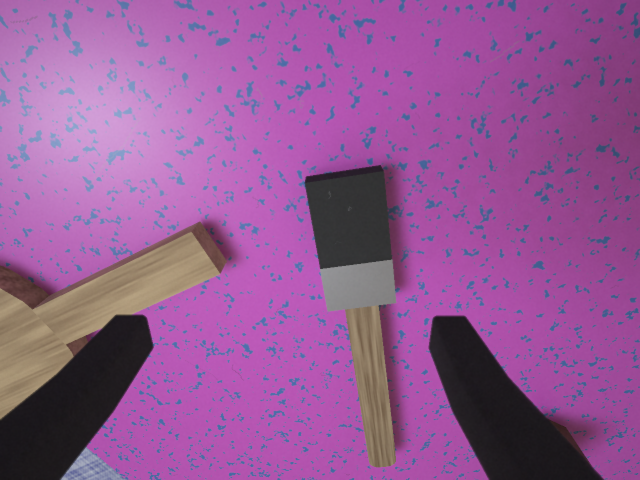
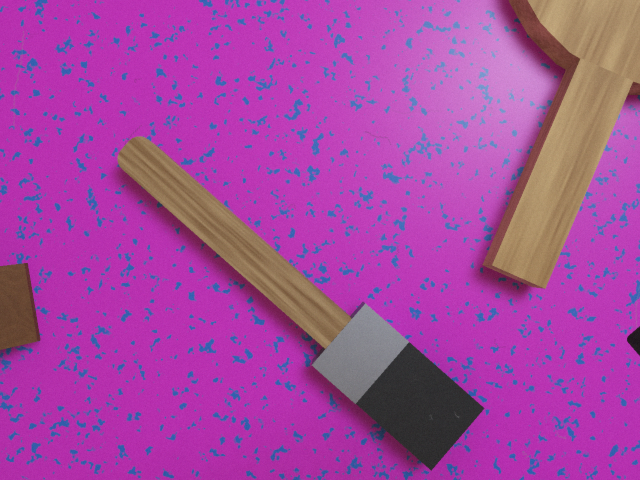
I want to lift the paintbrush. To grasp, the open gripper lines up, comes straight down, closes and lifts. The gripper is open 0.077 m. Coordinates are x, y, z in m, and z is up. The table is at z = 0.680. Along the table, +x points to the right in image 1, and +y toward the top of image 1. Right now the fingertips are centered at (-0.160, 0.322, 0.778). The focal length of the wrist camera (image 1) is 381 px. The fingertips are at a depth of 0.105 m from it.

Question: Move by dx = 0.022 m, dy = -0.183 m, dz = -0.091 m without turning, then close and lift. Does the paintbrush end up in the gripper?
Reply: No.

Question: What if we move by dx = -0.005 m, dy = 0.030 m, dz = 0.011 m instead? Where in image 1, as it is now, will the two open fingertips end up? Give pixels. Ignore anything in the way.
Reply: (84, 253) and (436, 253)

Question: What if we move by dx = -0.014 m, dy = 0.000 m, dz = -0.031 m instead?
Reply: (147, 277) and (367, 277)
